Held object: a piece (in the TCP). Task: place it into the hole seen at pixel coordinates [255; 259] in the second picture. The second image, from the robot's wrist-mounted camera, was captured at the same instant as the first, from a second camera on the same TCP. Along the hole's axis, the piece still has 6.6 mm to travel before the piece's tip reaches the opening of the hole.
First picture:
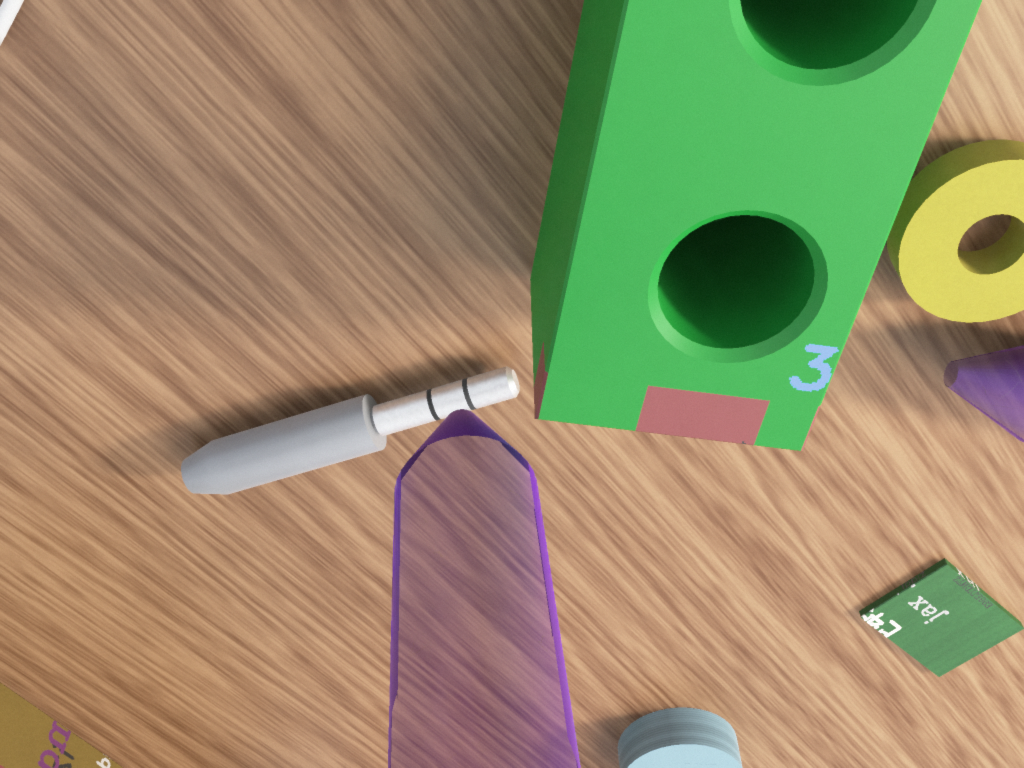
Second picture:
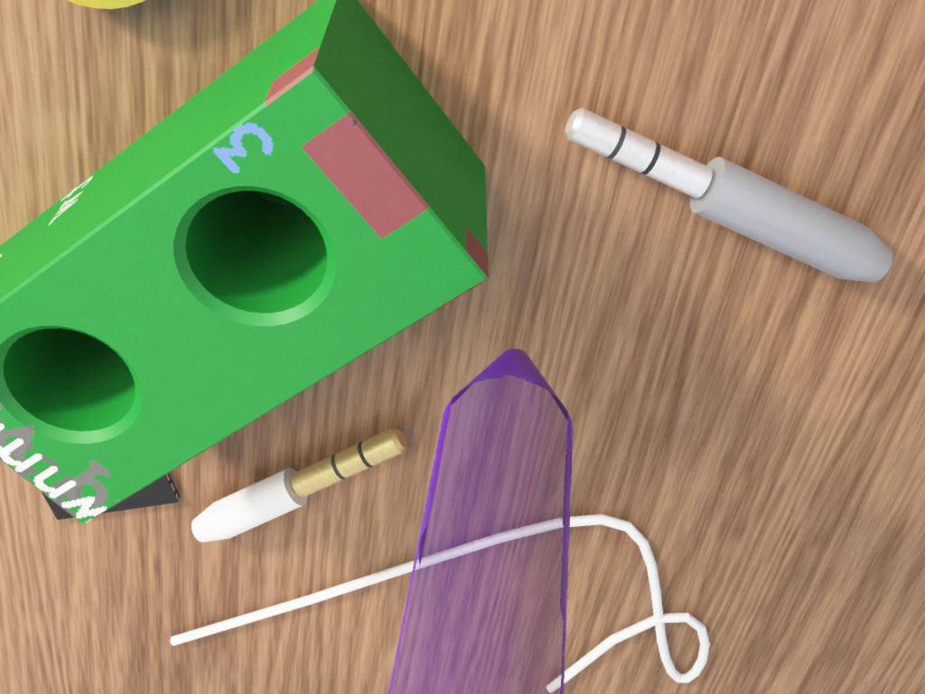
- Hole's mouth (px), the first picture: (737, 290)
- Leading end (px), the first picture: (461, 422)
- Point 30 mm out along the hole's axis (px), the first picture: (776, 417)
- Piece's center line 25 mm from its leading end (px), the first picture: (468, 527)
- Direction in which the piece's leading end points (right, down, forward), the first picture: [-0.07, -0.53, 0.85]
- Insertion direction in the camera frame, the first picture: [0.00, -0.59, 0.80]
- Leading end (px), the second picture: (515, 360)
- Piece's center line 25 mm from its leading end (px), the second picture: (503, 462)
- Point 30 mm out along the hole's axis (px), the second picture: (218, 369)
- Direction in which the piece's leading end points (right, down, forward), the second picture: [0.11, -0.58, 0.81]
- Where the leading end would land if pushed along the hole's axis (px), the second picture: (513, 337)
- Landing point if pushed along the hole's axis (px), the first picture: (463, 396)

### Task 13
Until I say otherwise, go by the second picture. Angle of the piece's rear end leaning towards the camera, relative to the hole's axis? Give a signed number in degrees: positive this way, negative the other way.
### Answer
-1.2

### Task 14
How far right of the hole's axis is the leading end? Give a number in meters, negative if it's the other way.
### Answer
0.0439

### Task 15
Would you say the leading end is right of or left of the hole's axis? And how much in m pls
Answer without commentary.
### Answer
0.0439 m right

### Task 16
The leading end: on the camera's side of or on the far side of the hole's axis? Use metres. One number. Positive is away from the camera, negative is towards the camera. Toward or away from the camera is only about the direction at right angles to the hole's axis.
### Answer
0.0091

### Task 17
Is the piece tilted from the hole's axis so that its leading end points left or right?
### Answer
Right

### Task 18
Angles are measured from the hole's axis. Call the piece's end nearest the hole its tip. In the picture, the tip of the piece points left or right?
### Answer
right
